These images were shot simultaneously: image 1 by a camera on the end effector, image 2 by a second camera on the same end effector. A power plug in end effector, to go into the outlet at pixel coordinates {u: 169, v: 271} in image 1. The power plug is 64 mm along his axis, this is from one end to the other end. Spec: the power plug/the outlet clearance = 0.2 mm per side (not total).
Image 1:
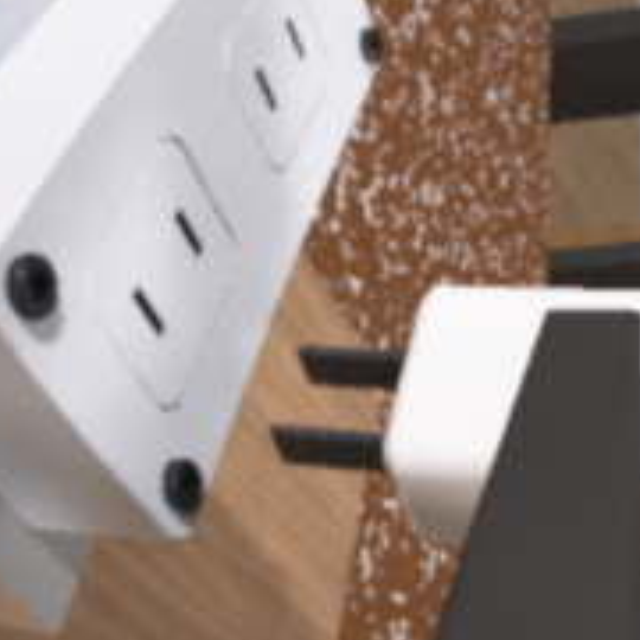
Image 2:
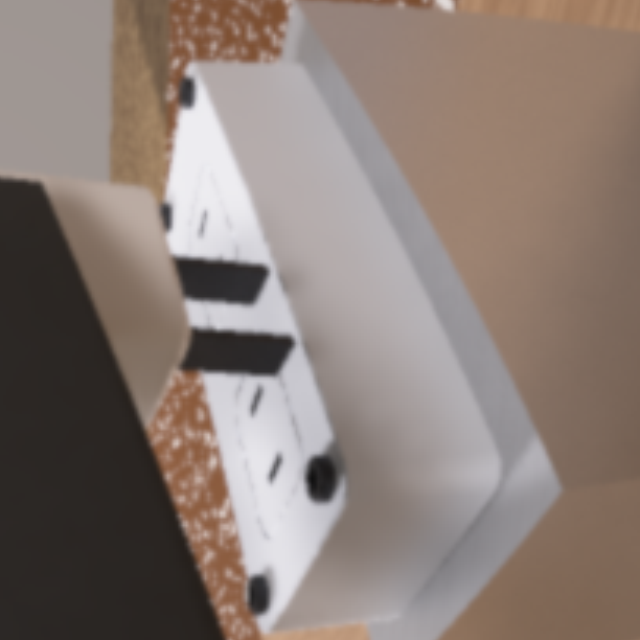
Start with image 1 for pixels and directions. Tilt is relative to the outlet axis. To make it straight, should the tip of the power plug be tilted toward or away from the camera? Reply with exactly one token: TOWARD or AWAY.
AWAY
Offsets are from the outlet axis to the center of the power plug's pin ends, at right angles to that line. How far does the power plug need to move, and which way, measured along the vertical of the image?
16.0 mm toward the top
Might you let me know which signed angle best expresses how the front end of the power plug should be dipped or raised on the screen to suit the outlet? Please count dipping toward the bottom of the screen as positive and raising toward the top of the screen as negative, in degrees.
+6°
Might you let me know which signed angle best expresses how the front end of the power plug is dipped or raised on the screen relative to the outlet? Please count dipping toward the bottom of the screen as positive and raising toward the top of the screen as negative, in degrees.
-6°
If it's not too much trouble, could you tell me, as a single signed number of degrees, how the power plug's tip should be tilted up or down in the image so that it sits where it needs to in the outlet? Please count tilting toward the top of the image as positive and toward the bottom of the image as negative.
-6°
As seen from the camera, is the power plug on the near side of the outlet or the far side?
far
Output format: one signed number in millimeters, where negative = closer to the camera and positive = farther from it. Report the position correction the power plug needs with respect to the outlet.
-17.9
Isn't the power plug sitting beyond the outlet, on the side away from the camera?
Yes
